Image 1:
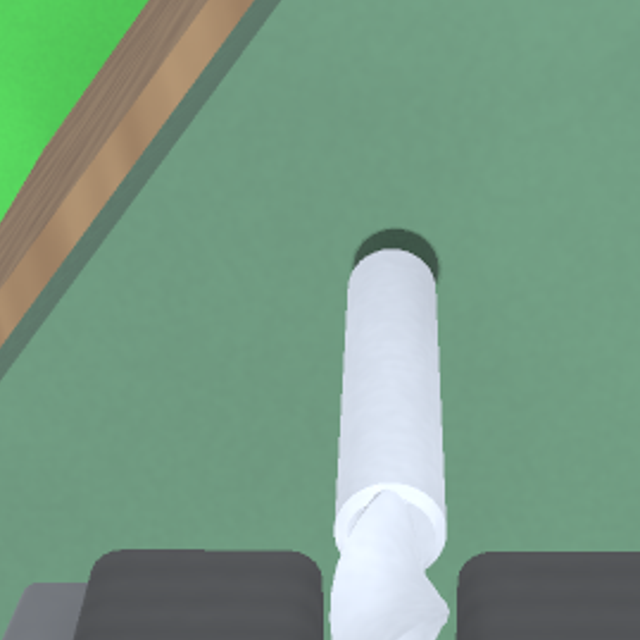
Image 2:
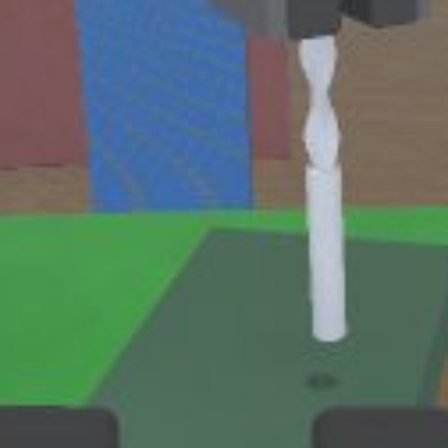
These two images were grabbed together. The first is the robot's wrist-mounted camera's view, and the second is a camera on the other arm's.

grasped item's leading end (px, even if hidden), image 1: [391, 286]
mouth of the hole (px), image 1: [395, 270]
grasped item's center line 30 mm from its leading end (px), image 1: [390, 554]
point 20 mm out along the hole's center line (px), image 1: [386, 409]
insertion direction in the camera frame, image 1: [0.01, -0.46, 0.89]
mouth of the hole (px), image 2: [322, 380]
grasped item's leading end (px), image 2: [329, 335]
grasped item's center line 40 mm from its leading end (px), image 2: [319, 89]
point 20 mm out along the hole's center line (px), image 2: [321, 269]
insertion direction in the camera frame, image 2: [0.04, 0.88, 0.48]
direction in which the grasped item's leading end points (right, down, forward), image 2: [0.07, 0.88, 0.48]
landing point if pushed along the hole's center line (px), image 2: [329, 388]
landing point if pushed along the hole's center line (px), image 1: [396, 227]

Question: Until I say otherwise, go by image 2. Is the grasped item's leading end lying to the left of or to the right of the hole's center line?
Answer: right

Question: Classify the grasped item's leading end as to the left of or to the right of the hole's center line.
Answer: right

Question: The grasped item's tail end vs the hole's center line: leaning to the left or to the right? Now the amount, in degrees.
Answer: left, 2°

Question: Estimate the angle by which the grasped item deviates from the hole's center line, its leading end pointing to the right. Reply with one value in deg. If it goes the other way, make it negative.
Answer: 2

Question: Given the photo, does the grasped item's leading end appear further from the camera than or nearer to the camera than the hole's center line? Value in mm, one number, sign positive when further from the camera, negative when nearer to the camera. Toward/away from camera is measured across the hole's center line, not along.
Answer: -2.7

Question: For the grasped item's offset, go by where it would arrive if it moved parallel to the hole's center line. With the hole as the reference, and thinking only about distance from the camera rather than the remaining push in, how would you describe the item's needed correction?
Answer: Further from the camera
